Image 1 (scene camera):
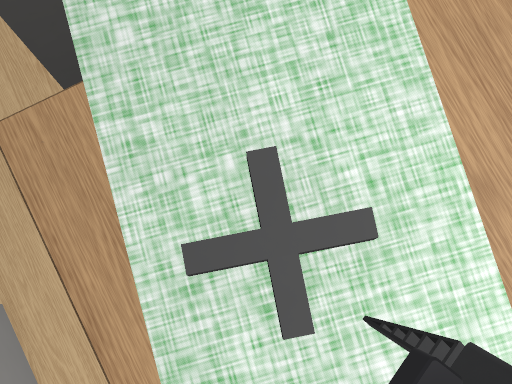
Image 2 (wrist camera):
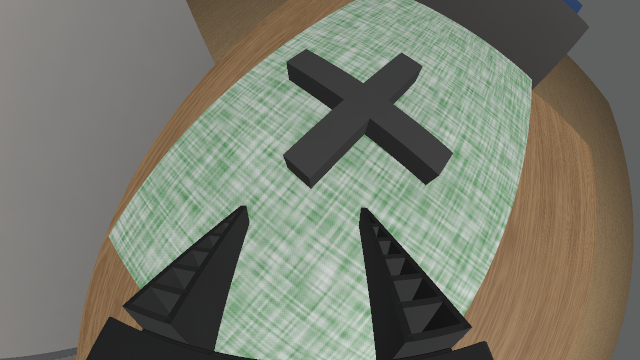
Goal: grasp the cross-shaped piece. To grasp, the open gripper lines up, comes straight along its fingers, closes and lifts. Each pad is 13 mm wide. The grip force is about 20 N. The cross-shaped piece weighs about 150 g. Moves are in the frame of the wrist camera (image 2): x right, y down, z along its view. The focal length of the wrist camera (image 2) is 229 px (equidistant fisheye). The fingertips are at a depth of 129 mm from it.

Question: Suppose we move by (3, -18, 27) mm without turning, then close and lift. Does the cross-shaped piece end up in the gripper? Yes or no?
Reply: No

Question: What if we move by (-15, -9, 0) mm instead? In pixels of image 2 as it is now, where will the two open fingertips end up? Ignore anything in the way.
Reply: (224, 199) and (333, 201)

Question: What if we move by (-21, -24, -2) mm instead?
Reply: (214, 173) and (323, 174)

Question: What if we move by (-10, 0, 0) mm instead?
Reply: (232, 213) and (341, 217)
